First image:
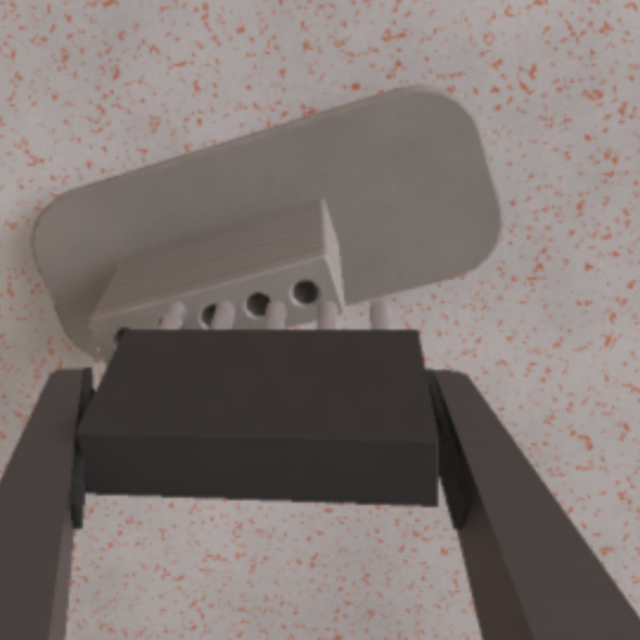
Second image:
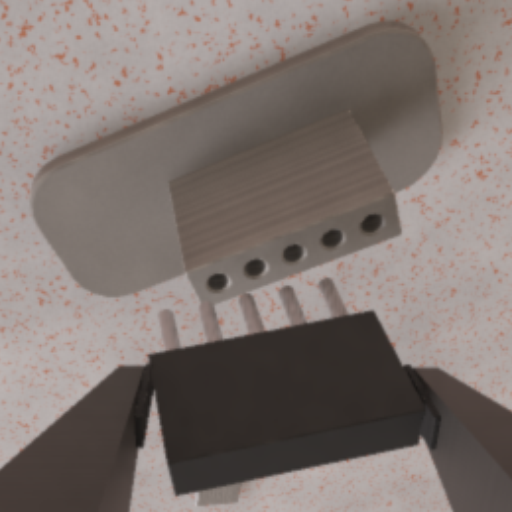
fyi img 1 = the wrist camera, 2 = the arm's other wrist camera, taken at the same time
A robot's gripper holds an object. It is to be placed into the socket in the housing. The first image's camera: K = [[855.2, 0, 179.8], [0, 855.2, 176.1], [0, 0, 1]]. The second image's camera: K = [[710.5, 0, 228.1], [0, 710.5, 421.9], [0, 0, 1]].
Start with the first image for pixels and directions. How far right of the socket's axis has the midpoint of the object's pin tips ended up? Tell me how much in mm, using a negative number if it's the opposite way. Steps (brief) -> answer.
Leading end at x=275, y=309, socket at x=213, y=317
Gap along the axis ≈ 6.2 mm
Pushed straight in, it lands at x=277, y=294
Its miss has a component of 59.3 px right
Scale that way ≈ 6.05 px/mm
Offset = 59.3 / 6.05 = 9.8 mm
=> 9.8
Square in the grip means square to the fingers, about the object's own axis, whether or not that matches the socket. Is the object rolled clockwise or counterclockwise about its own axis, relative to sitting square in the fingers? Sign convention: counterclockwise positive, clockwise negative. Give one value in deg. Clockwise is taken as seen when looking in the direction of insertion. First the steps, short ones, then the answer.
Across its leading end, its midline runs from x=167, y=310 to x=389, y=308
Square in the fingers, that would run from x=167, y=300 to x=389, y=319
So it's rolled about 6° counterclockwise
=> 6
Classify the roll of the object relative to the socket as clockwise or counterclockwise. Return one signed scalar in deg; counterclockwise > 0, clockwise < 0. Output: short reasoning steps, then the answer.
Across its leading end, its midline runs from x=167, y=310 to x=389, y=308
Matched to the socket, that would run from x=173, y=334 to x=385, y=283
So it's rolled about 14° clockwise
=> -14
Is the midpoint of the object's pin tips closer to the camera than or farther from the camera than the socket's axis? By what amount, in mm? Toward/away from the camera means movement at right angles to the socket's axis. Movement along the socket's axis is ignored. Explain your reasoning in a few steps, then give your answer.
The first image: leading end at x=275, y=309, socket at x=213, y=317
The second image: leading end at x=246, y=299, socket at x=294, y=254
Let g be the gap along the axis, d the offset away from the first image's camera, and s the offset to the right in the first image
s ≈ 9.8 mm
In the first image it looks -3.7 mm out along the axis: 0.43 g + 0.9 d - 0.07 s = -3.7
In the second image it looks 4.8 mm out along the axis: 0.64 g - 0.68 d - 0.35 s = 4.8
Solving: g = 6.2 mm, d = -6.3 mm
=> closer, 6.3 mm
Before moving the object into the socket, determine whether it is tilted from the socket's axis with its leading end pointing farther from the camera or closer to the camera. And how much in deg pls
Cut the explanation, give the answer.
closer, 3°
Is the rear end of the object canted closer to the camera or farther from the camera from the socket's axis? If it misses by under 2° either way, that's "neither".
farther
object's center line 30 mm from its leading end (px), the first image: x=259, y=419
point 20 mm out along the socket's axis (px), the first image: x=198, y=376
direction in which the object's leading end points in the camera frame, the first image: [0.17, -0.31, 0.93]
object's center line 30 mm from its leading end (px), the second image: x=283, y=410
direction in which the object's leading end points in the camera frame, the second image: [-0.19, -0.73, 0.66]
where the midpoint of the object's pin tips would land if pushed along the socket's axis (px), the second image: x=240, y=279
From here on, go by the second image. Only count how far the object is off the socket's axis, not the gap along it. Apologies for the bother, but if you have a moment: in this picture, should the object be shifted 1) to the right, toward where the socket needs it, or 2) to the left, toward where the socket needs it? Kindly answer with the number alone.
1
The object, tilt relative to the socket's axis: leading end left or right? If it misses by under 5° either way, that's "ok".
ok
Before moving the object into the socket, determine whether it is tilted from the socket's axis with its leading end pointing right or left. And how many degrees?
left, 3°
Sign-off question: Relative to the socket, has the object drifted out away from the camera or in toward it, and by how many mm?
Out away from the camera, 1.8 mm
